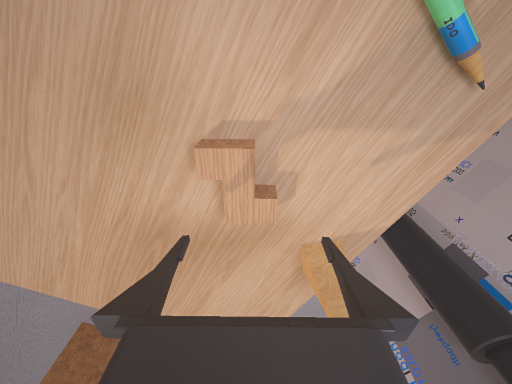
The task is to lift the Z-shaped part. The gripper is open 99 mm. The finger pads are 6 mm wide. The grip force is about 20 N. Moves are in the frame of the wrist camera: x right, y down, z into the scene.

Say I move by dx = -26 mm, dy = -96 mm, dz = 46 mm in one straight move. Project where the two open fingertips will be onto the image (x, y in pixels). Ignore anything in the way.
(177, 128) and (279, 129)

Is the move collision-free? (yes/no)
no

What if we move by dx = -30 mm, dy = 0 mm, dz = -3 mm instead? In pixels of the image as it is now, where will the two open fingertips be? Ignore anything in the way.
(148, 238) and (282, 240)

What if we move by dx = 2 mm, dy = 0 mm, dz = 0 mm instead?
(192, 237) and (324, 239)
